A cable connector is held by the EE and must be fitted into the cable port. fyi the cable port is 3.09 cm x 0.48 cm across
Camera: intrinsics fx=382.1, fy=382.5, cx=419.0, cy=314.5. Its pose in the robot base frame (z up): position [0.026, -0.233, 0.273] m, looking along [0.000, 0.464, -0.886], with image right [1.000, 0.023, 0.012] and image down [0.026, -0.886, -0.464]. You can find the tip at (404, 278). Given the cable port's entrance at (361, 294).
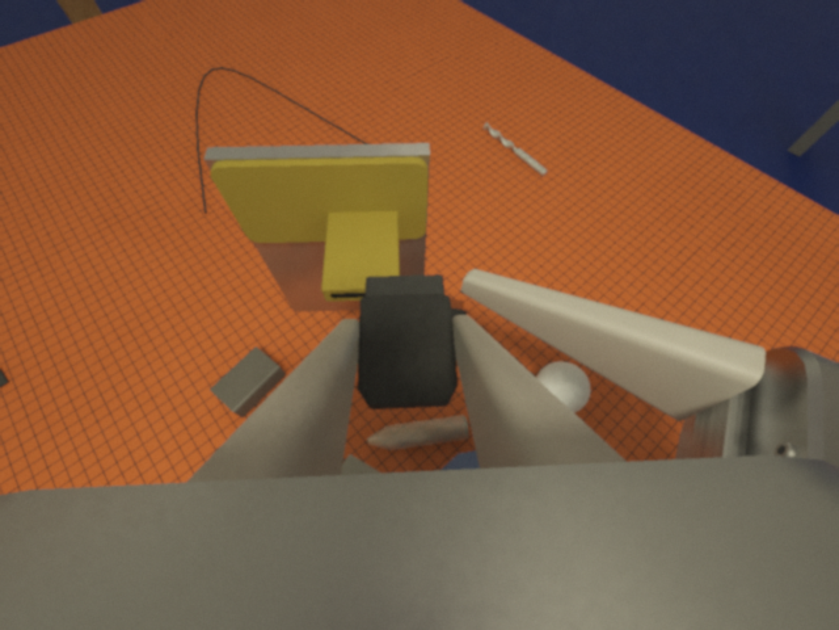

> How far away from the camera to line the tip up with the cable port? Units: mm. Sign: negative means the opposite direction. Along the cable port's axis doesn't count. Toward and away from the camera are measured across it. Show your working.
Tip at (404, 278), cable port at (361, 294)
Gap along the axis ≈ 14.8 mm
Pushed straight in, it lands at (403, 247)
Its miss has a component of 47.8 px closer to the camera
Scale that way ≈ 1.25 px/mm
Offset = 47.8 / 1.25 = 38.2 mm
=> 38.2

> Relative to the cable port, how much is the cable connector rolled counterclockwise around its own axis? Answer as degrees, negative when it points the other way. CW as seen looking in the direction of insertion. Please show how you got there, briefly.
Across its tip, its midline runs from (365, 279) to (443, 276)
Matched to the cable port, that would run from (365, 279) to (443, 276)
So it's rolled about 0°
=> 0

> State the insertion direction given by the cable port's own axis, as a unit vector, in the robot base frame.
[-0.07, 1.00, 0.00]

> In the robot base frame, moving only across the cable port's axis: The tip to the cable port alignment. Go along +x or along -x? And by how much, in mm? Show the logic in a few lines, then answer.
Move right ≈ -18.4 mm, along [0.99, 0.07, -0.08]
Move farther from the camera ≈ 38.2 mm, along [-0.08, -0.01, -1.00]
x: -18.4 × 0.99 + 38.2 × -0.08 = -21.3 mm
=> -x, 21.3 mm

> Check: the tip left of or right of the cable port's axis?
Right

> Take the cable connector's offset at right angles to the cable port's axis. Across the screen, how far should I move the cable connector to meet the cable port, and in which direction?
18.4 mm to the left
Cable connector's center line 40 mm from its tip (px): (407, 377)
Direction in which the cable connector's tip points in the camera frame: [-0.04, -0.89, 0.46]
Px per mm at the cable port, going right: 2.1
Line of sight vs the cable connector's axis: 57 degrees
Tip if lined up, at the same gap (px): (361, 322)
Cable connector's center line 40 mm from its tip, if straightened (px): (407, 376)
